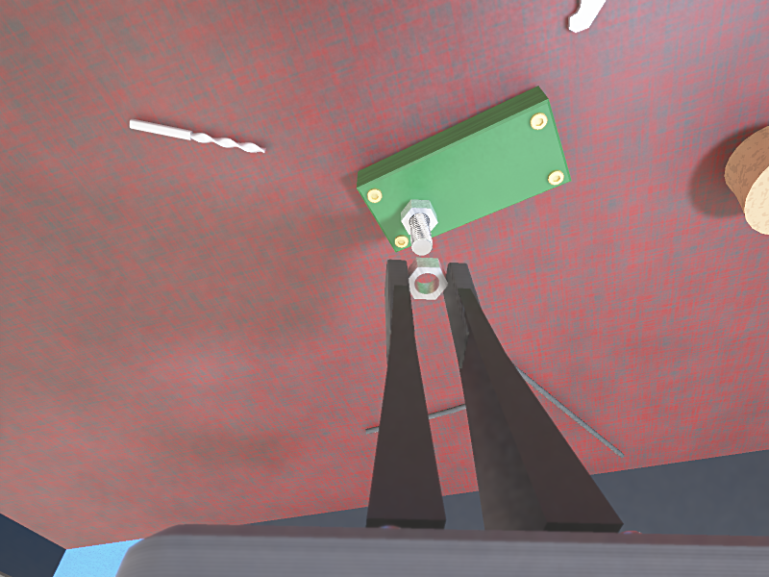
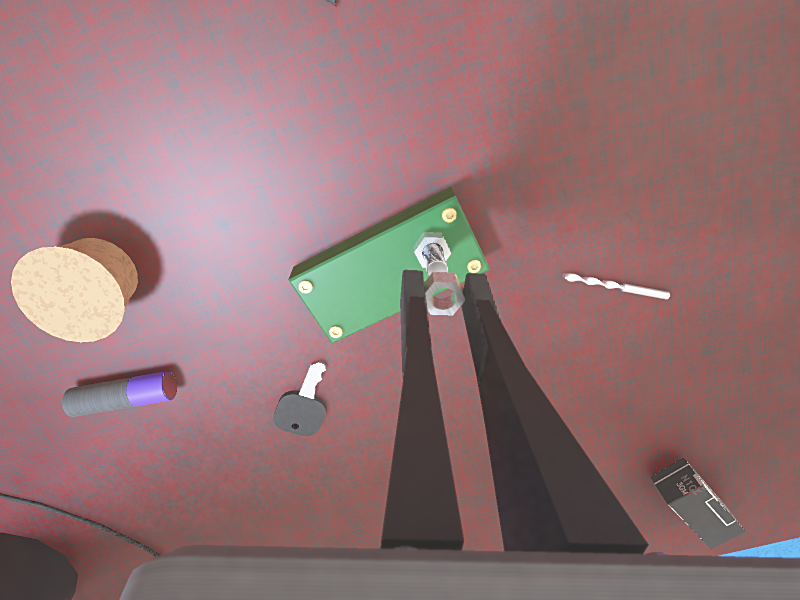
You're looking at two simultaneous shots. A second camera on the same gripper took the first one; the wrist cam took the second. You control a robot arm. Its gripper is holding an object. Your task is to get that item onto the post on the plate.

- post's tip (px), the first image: [422, 247]
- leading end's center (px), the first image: [425, 273]
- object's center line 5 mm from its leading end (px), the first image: [426, 280]
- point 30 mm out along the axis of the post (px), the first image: [427, 301]
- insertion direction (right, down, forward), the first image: [0.00, -0.64, 0.77]
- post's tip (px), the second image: [437, 270]
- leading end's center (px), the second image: [441, 287]
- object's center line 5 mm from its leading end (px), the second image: [443, 296]
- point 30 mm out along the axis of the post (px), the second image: [447, 308]
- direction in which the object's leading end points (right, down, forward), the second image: [-0.02, -0.54, 0.84]
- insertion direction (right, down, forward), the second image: [-0.04, -0.44, 0.90]
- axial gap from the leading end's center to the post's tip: 15.2 mm
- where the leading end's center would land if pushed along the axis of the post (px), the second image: [437, 270]
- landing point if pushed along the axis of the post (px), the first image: [422, 247]
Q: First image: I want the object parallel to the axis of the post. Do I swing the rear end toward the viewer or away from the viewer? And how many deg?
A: 6.6 degrees away
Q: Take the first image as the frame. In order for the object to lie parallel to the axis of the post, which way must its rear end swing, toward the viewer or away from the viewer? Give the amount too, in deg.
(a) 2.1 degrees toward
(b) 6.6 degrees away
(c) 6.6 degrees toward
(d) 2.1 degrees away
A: b
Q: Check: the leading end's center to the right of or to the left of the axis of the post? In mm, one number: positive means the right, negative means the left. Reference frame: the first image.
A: 0.1
